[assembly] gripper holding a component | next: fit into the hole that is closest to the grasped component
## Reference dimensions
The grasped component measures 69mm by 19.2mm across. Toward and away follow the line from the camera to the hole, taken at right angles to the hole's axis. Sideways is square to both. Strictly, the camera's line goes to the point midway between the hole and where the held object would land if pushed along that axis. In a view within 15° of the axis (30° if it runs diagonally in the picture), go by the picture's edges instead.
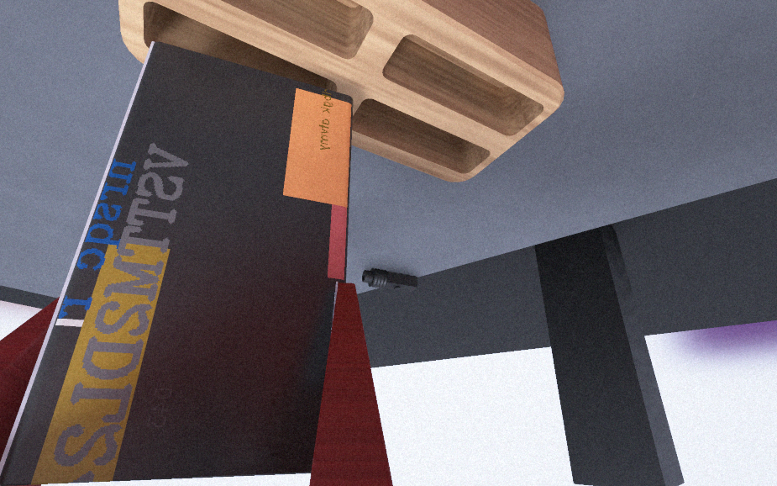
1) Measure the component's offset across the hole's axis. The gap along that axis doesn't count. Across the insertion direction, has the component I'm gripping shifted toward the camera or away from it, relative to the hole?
It has shifted toward the camera.

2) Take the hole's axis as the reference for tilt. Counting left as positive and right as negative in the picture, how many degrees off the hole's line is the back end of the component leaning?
-2°

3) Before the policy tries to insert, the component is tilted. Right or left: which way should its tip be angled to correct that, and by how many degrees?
Right, 2 degrees

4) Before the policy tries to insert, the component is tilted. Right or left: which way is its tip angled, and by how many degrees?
Left, 2 degrees

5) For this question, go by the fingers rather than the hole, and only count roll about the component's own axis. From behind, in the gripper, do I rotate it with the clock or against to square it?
against

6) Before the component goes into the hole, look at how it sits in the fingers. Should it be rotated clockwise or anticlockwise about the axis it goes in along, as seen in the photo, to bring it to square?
It should be rotated anticlockwise.

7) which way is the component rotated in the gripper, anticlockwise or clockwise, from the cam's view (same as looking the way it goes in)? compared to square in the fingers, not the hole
clockwise

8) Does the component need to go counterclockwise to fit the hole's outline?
No

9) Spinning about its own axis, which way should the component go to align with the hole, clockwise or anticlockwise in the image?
It should go clockwise.

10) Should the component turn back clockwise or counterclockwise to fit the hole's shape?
clockwise

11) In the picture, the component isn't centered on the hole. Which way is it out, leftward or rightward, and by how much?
Rightward, 6.5 mm

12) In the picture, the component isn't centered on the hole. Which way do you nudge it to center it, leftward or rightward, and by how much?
Leftward, 6.5 mm

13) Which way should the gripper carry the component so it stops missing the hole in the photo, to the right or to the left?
It should carry it to the left.
